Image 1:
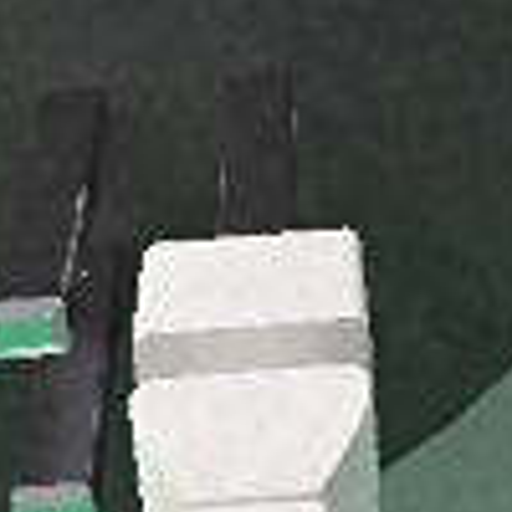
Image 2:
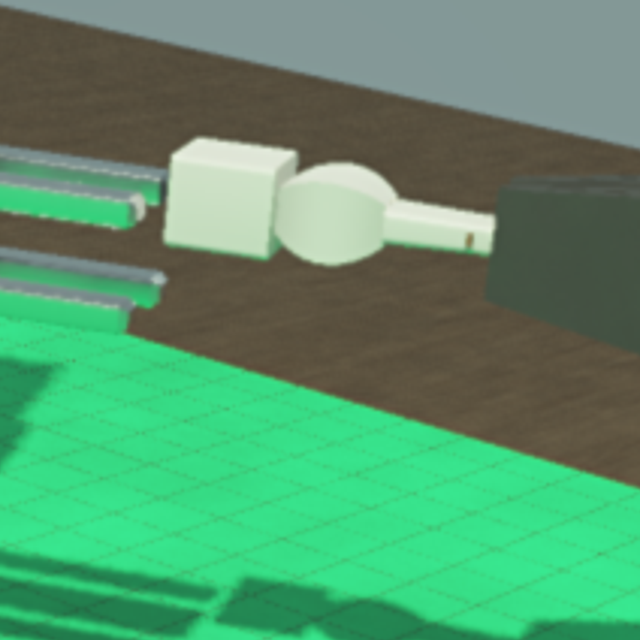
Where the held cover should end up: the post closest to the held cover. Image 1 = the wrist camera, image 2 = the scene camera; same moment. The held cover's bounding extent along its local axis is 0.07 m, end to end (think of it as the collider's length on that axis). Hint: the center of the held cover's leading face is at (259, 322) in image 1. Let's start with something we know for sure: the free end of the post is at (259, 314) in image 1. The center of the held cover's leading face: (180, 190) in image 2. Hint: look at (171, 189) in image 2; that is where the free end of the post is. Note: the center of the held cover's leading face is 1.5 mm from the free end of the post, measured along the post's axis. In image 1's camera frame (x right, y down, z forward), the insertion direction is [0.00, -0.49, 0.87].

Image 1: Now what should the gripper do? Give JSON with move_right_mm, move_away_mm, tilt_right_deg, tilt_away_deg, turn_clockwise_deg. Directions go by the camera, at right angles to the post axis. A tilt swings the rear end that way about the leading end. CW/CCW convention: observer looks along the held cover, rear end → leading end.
{"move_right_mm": 0.0, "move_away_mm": 0.0, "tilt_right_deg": 0, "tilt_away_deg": 0, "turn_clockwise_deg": 0}
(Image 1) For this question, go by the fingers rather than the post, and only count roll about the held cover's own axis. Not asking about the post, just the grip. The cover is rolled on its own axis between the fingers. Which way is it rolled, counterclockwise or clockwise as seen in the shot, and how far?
Counterclockwise, 5°
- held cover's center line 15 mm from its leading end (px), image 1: (258, 412)
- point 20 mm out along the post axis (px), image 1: (259, 435)
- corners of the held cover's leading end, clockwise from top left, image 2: (171, 154), (197, 136), (189, 224), (163, 245)
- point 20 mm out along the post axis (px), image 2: (297, 207)
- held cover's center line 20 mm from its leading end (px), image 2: (306, 209)
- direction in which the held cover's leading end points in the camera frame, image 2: [-0.97, -0.15, 0.21]
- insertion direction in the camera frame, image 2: [-0.97, -0.14, 0.21]
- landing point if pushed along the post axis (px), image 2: (171, 189)
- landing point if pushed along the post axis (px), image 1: (259, 314)
